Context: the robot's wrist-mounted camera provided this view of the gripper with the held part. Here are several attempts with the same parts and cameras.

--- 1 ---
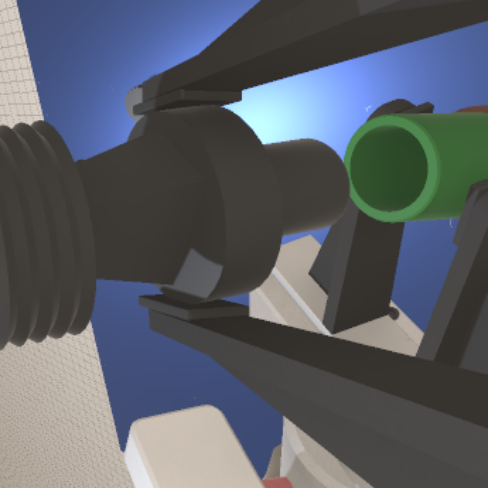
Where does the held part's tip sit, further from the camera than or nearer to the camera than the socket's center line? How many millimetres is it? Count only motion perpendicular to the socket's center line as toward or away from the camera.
Nearer, 5 mm

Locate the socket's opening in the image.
[386, 168]

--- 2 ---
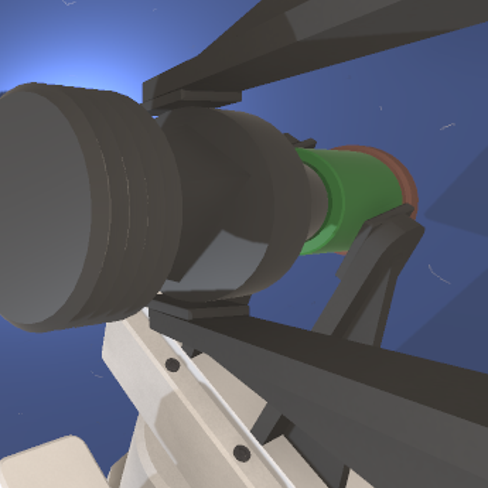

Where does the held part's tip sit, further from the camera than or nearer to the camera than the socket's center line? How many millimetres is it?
0 mm

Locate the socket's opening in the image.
[287, 201]

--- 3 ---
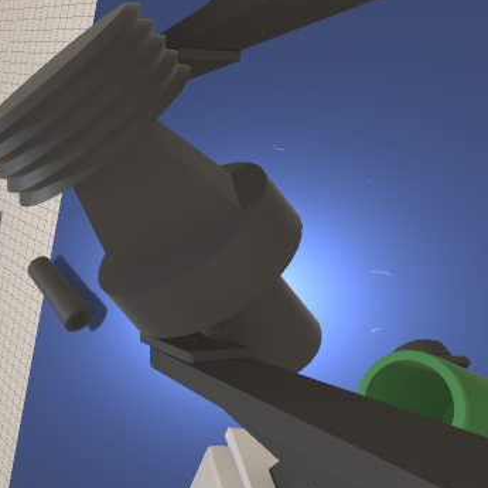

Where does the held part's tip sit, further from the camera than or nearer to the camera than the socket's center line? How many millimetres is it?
Further, 2 mm

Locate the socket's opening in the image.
[405, 405]

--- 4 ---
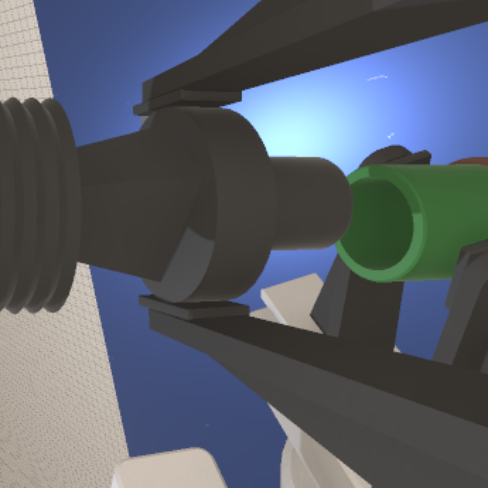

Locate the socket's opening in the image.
[371, 223]
